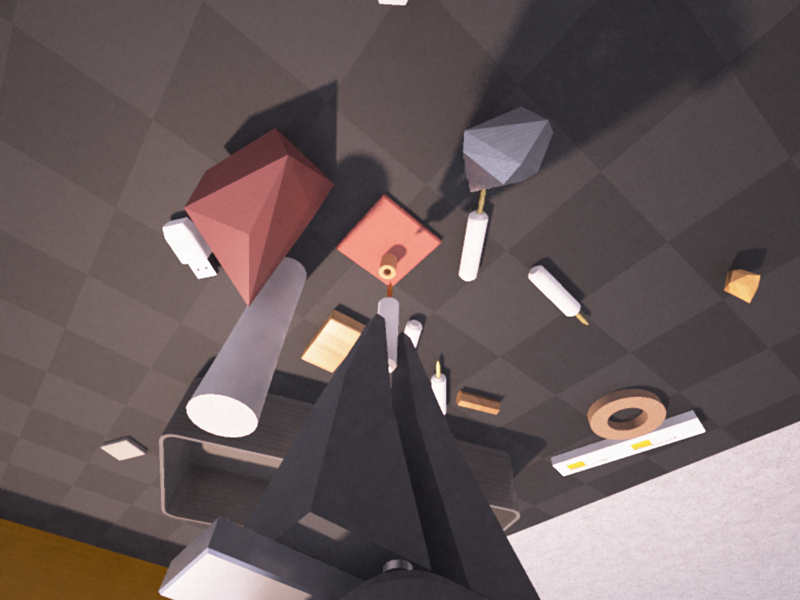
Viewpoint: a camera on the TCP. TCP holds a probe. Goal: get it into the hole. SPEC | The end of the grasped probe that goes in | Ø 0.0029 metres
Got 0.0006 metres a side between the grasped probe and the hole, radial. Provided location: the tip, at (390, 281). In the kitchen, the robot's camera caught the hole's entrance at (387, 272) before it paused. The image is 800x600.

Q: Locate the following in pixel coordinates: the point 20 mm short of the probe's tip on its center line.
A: (388, 309)
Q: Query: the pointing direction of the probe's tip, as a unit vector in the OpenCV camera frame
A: [0.03, -0.66, 0.75]
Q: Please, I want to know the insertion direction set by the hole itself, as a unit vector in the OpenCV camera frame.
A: [0.05, -0.61, 0.79]
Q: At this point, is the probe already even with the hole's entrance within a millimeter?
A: No
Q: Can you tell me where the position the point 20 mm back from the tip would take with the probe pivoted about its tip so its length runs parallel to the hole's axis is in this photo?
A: (387, 307)
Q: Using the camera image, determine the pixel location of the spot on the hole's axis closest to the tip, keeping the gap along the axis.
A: (385, 287)
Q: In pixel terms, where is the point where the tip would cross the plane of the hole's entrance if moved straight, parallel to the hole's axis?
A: (392, 267)
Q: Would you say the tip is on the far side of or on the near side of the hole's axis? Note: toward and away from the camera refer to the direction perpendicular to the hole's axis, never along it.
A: Near side
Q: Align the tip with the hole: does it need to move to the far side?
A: Yes
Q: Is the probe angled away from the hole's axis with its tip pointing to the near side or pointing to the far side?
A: Near side
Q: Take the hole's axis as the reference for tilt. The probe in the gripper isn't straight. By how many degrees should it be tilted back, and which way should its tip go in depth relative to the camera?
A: 3°, tip away from the camera
